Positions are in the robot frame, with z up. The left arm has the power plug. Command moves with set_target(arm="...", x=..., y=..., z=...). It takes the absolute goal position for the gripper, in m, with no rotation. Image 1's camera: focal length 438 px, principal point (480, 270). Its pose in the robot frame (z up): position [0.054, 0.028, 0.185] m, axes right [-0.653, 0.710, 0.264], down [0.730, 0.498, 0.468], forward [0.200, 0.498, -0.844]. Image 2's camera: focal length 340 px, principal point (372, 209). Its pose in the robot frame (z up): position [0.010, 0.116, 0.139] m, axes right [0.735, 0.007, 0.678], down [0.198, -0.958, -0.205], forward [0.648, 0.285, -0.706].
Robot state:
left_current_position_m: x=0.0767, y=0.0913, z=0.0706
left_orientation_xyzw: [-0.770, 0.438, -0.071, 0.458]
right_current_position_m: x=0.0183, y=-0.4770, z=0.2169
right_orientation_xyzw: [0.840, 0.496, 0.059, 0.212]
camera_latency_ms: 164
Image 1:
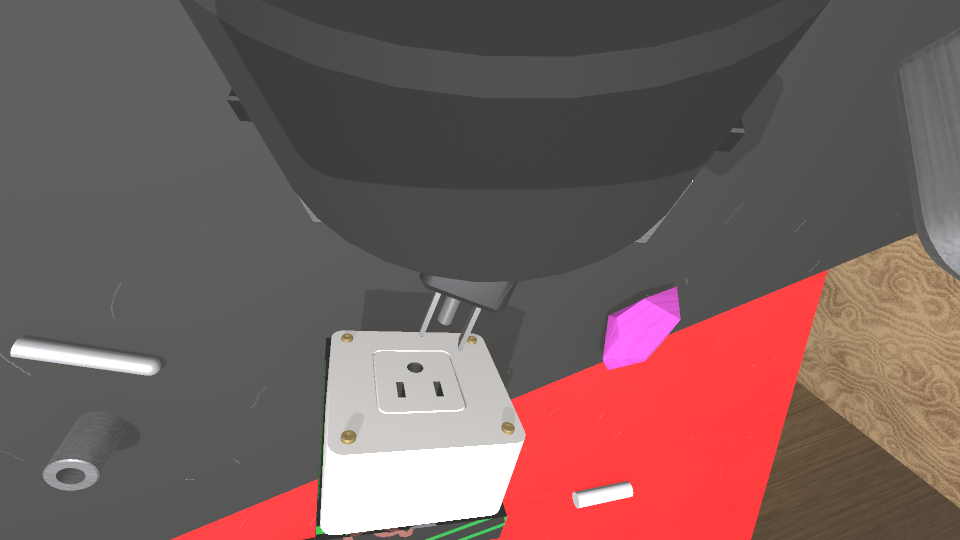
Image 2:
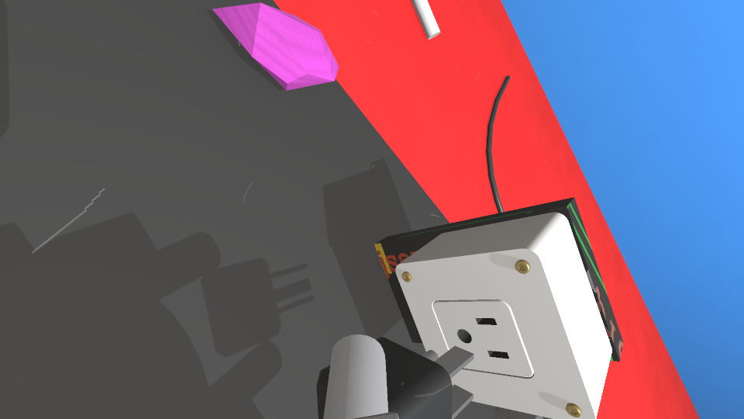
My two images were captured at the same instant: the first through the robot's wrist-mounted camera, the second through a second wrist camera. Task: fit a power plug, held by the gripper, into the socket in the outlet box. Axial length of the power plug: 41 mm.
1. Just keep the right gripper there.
set_target(arm="right", x=0.0183, y=-0.4770, z=0.2169)
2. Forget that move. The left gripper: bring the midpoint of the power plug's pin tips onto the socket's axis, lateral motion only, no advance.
set_target(arm="left", x=0.0789, y=0.0874, z=0.0688)
